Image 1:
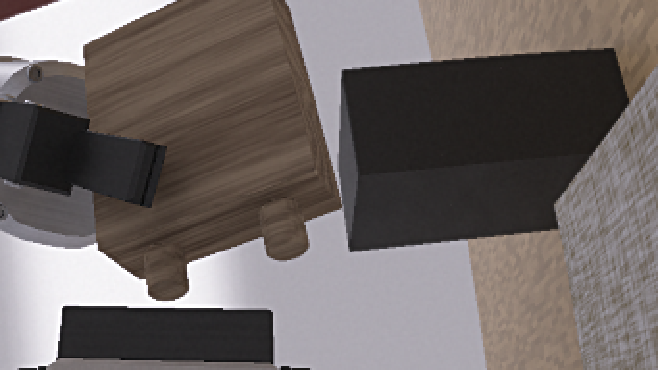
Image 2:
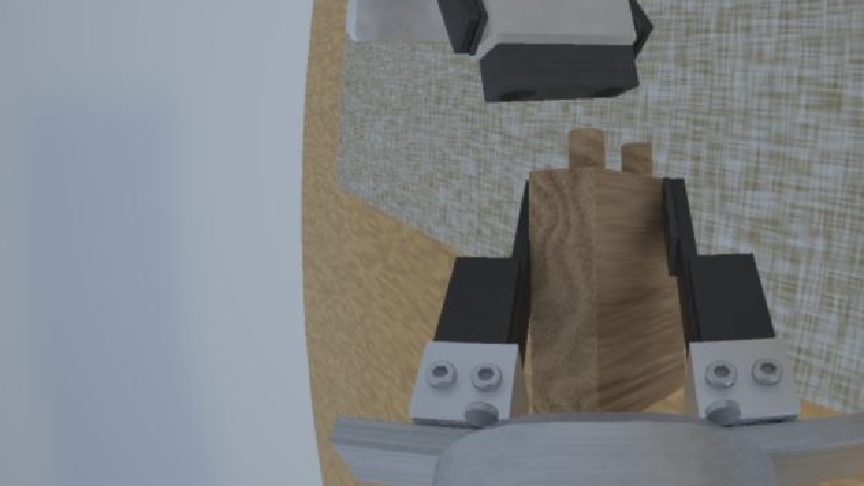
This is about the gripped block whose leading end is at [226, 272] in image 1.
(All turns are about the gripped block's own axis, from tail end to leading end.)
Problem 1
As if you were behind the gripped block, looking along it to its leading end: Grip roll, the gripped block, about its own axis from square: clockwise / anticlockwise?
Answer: anticlockwise

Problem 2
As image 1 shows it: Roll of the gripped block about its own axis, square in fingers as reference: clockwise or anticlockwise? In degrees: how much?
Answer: clockwise, 28.8 degrees

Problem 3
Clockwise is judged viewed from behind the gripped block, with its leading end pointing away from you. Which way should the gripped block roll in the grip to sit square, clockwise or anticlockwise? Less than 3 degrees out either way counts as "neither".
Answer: clockwise

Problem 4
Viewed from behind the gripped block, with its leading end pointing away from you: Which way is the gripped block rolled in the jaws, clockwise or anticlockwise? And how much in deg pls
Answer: anticlockwise, 28.8 degrees

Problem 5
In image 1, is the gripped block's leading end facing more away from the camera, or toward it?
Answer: toward
